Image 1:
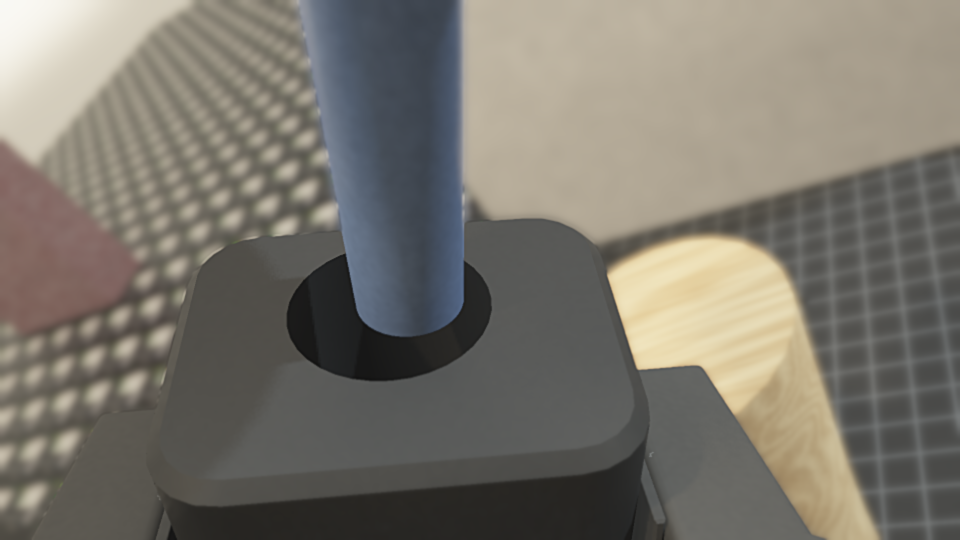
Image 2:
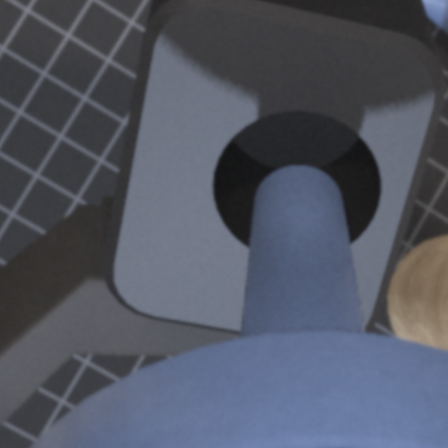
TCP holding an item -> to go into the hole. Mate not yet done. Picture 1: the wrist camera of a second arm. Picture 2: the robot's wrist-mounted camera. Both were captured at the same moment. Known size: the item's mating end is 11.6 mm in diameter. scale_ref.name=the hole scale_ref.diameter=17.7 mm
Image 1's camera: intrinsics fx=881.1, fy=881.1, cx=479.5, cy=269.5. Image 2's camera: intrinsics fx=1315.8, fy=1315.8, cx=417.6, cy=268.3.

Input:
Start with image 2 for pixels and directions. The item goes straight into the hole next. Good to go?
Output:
Yes. It's lined up and straight, so slide it straight in.
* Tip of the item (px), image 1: (410, 299)
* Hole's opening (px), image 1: (389, 306)
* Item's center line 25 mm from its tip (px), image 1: (384, 26)
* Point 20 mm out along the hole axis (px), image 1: (365, 99)
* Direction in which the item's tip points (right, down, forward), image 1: [0.02, 0.77, 0.63]
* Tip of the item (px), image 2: (298, 205)
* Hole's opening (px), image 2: (297, 188)
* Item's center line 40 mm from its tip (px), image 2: (306, 436)
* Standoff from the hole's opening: 0 mm
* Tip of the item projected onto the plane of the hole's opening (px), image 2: (298, 204)
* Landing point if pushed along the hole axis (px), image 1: (410, 300)
